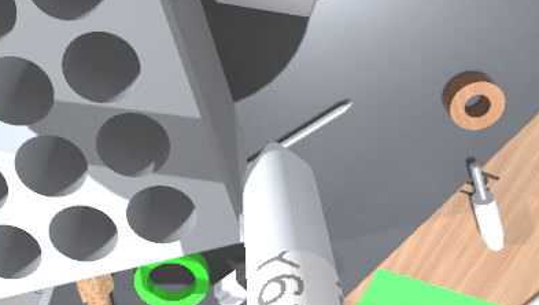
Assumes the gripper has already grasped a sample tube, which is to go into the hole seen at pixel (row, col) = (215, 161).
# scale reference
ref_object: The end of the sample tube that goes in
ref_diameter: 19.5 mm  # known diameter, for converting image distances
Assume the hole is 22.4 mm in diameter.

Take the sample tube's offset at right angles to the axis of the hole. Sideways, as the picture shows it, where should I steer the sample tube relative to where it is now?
Further left
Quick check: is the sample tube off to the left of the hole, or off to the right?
It's off to the right.
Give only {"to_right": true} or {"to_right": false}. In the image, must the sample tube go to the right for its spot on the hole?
{"to_right": false}
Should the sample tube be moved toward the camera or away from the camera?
away from the camera
